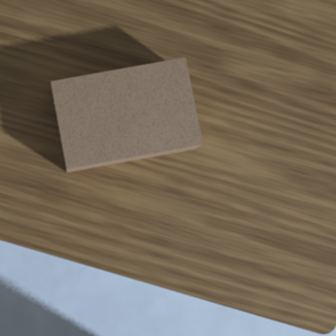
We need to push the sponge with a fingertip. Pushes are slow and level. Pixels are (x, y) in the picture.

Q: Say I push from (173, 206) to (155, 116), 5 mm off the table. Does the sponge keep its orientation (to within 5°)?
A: No.
